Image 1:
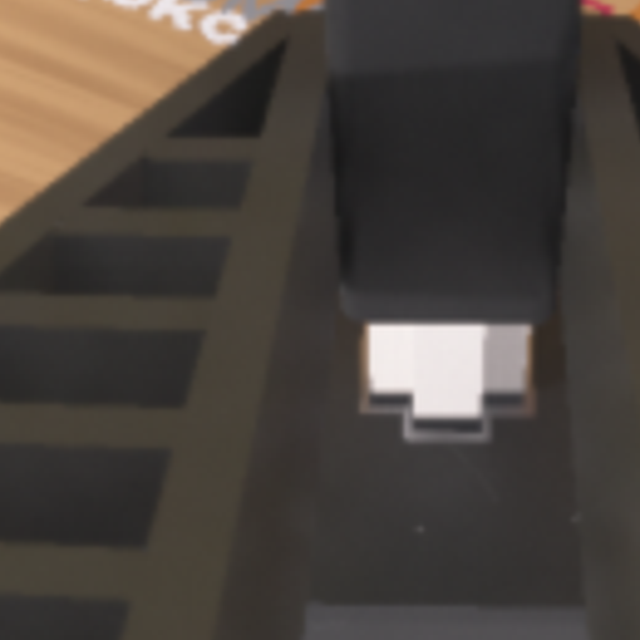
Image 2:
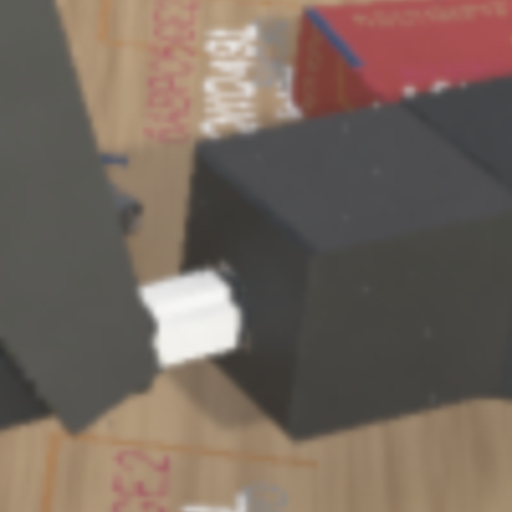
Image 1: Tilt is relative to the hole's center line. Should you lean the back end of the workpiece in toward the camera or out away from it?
toward
